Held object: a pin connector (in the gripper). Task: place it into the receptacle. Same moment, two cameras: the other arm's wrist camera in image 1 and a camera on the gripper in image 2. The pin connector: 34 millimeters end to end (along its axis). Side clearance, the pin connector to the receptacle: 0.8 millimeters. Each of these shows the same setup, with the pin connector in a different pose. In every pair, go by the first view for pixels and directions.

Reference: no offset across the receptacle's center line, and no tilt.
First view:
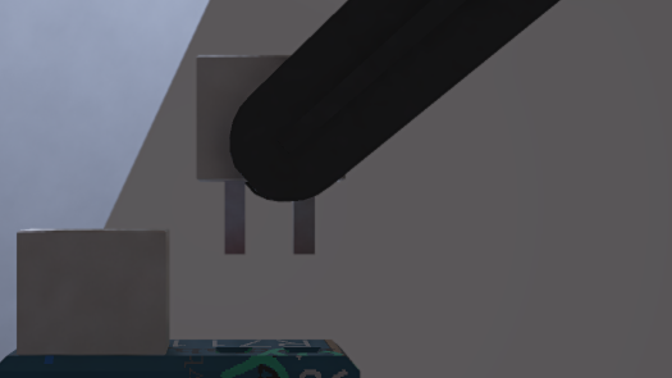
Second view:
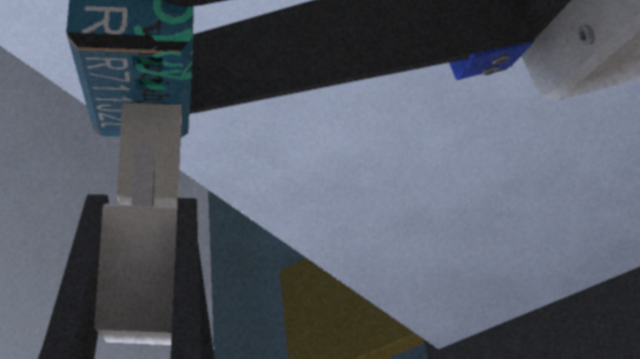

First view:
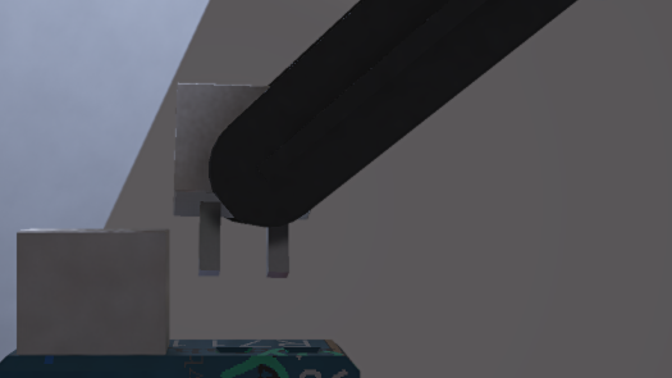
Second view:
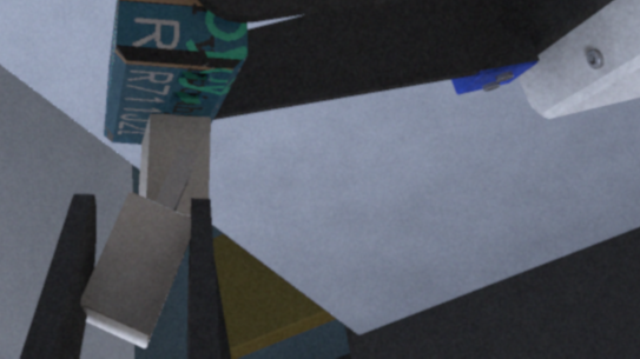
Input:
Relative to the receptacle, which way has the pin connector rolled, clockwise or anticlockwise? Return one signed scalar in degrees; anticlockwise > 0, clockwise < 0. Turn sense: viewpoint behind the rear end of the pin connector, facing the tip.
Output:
3

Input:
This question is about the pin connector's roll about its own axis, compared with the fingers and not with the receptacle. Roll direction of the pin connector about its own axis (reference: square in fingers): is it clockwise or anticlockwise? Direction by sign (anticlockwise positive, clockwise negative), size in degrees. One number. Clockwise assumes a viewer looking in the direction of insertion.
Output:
-4

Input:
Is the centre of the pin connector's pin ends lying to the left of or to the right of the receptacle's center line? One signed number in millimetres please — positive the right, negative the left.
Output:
-4.5

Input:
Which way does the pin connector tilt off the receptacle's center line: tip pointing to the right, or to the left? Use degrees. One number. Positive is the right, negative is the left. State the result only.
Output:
0

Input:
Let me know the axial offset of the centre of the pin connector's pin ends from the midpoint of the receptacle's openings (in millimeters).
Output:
13.3 mm

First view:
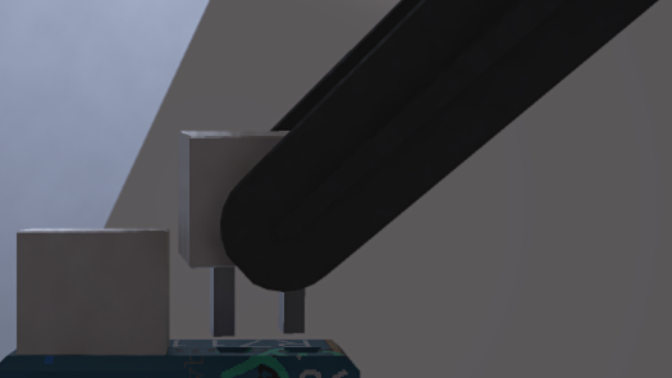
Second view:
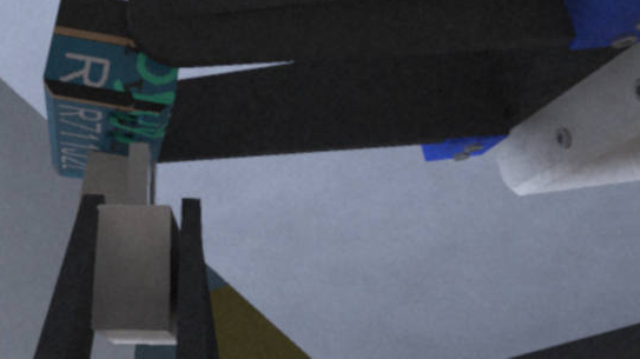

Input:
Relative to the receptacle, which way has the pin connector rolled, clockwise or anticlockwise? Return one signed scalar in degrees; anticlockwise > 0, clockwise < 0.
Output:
10

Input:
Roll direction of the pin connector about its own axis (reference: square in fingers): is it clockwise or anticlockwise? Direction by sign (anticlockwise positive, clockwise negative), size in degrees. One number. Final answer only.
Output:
5

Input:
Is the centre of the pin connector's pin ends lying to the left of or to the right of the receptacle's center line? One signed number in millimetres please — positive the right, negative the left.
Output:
-2.1

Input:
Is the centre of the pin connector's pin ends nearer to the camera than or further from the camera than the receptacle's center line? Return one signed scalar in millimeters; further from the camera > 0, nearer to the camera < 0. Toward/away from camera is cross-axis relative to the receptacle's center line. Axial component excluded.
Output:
-5.0

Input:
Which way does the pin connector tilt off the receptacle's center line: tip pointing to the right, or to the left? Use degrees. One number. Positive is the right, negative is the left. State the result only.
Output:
-1

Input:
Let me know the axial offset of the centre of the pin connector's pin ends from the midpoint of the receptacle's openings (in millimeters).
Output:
3.8 mm

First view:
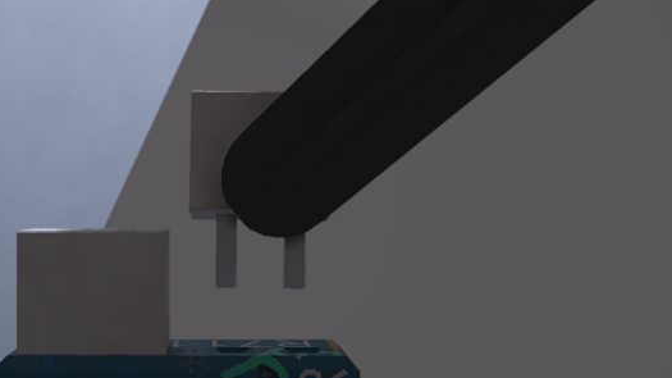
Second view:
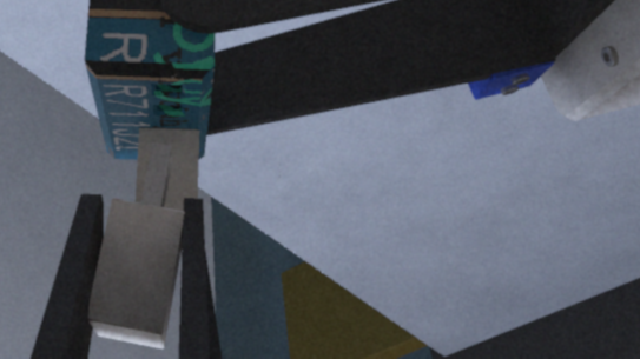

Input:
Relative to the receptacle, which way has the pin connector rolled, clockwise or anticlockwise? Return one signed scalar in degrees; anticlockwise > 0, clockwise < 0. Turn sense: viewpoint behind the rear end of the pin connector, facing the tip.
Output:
0

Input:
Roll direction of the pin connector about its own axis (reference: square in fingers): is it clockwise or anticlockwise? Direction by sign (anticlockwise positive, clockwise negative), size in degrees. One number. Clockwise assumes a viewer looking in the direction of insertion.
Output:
0

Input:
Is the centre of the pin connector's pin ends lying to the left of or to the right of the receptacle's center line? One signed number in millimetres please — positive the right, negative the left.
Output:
-1.6

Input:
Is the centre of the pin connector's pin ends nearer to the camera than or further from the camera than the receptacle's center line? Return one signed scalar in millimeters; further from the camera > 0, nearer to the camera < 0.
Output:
0.7

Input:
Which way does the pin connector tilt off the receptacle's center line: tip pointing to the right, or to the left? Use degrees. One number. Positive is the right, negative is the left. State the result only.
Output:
0

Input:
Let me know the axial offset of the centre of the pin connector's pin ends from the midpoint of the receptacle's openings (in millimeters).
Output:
10.9 mm
